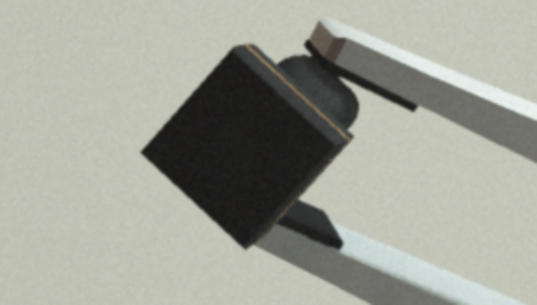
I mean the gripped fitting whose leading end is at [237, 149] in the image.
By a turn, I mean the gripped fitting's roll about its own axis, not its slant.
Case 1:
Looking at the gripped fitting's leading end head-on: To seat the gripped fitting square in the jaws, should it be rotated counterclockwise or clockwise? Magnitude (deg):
13.9° counterclockwise
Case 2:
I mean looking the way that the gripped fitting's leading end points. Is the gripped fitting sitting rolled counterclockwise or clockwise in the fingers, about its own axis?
counterclockwise
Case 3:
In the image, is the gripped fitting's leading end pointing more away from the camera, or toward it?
toward
